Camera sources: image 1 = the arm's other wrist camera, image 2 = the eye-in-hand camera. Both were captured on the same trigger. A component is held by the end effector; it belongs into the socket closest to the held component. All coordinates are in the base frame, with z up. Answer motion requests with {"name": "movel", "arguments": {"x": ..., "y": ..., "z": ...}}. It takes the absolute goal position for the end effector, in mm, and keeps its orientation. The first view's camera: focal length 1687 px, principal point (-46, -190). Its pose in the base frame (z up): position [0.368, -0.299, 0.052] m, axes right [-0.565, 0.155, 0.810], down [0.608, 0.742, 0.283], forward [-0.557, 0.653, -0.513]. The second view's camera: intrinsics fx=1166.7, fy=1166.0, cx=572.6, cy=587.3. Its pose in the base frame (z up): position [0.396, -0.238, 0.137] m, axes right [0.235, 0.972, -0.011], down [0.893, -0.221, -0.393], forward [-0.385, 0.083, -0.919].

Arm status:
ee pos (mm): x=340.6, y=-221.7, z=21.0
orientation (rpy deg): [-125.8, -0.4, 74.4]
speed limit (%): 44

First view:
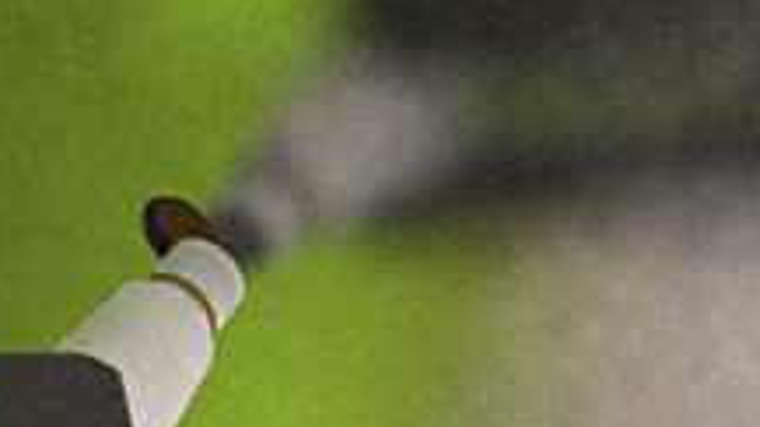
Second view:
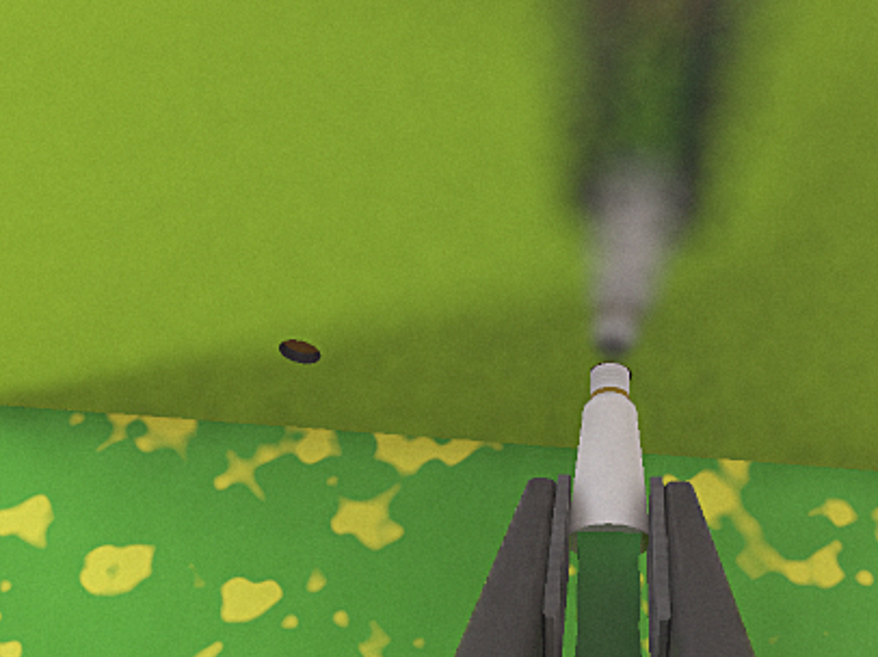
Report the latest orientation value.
[-125.8, -0.4, 74.4]

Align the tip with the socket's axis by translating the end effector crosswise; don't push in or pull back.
{"name": "movel", "arguments": {"x": 340.6, "y": -221.7, "z": 18.2}}
